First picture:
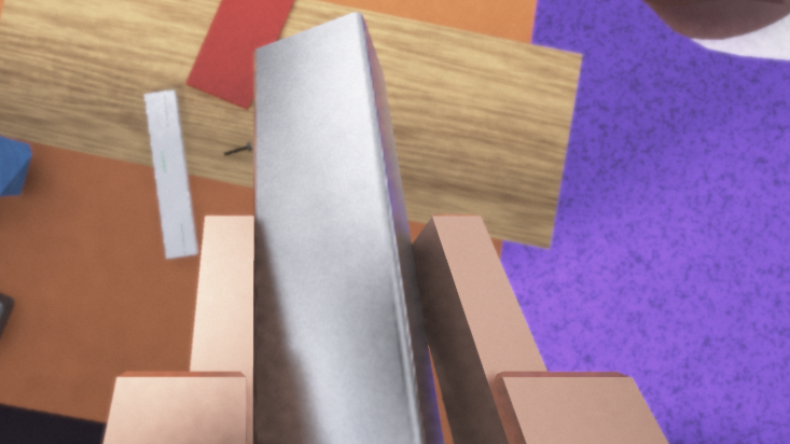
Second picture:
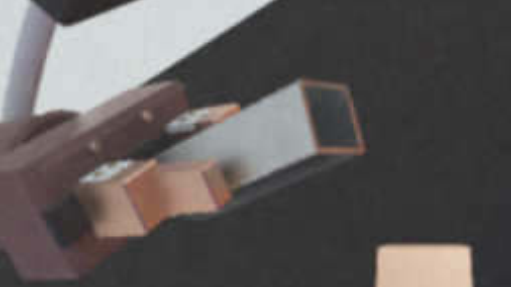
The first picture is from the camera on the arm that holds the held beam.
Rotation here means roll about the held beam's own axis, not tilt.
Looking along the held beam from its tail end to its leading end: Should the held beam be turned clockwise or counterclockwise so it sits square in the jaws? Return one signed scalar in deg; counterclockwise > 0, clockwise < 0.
-28

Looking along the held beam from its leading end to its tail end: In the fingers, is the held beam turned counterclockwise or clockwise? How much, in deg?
clockwise, 28 degrees

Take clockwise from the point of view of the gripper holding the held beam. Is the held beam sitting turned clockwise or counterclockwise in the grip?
counterclockwise
